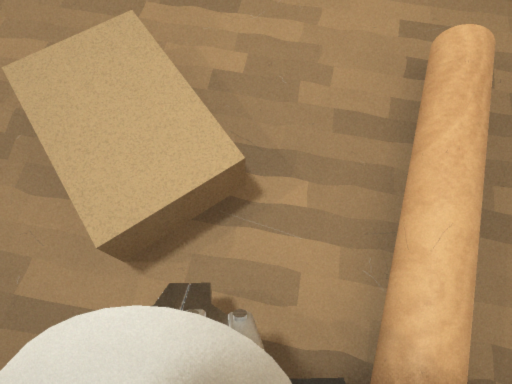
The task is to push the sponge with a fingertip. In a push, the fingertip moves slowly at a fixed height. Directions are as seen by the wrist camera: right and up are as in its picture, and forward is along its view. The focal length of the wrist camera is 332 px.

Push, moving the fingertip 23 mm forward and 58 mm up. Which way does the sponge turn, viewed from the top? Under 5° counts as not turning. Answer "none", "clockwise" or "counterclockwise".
counterclockwise
